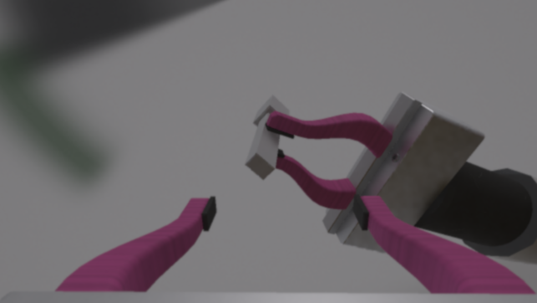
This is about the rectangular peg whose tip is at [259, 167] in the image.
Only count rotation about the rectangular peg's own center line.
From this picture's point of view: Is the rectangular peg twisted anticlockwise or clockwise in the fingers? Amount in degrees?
19.0° clockwise

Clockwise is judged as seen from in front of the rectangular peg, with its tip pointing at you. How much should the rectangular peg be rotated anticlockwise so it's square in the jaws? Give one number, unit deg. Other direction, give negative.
19.0

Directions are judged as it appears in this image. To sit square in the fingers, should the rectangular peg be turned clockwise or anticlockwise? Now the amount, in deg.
19.0° anticlockwise

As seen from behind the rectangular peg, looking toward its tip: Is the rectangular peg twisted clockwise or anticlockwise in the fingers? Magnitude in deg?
19.0° anticlockwise
